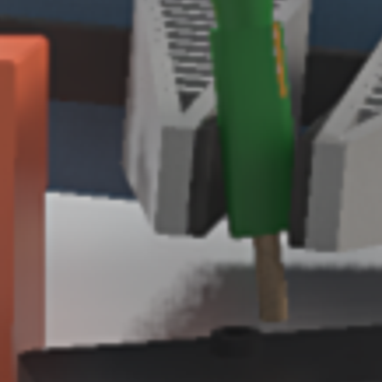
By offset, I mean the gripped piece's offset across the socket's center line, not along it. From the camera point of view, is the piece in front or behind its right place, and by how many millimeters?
Behind, 3.6 mm

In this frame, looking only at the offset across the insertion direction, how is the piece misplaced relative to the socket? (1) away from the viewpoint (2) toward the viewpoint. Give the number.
1

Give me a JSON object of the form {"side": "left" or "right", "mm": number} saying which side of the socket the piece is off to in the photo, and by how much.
{"side": "right", "mm": 4.9}

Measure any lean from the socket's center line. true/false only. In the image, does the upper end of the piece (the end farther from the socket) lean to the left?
true
